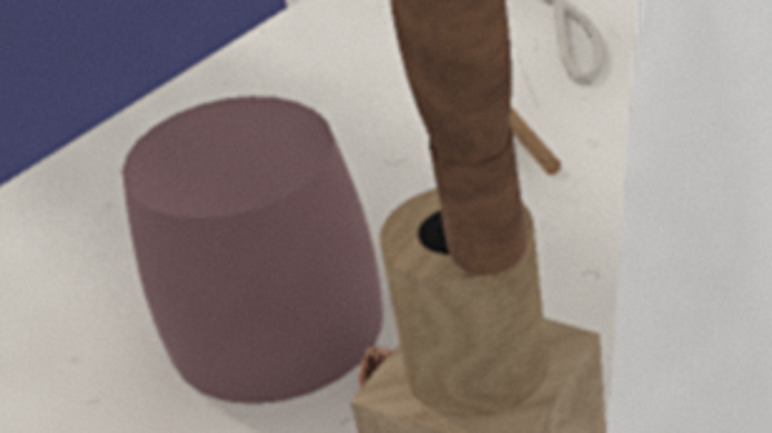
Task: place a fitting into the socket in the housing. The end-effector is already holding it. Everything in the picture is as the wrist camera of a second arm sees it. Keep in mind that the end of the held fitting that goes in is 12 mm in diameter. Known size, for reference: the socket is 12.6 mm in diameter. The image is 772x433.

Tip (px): (488, 248)
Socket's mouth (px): (456, 230)
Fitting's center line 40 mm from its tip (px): (452, 28)
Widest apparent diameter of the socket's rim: 80 px
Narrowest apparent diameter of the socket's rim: 48 px
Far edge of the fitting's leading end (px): (484, 223)
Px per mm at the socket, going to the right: 6.4
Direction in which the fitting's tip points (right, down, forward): [0.07, 0.67, 0.74]
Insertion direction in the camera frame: [0.05, 0.74, 0.67]
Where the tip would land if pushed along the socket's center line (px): (490, 260)
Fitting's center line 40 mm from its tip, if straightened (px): (457, 14)

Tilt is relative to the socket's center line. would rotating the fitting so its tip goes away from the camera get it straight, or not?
no

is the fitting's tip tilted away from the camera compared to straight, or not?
yes

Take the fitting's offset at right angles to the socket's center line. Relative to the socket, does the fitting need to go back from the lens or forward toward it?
Back from the lens, 8.7 mm.

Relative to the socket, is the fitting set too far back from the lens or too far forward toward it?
Too far forward toward the lens, 8.7 mm.
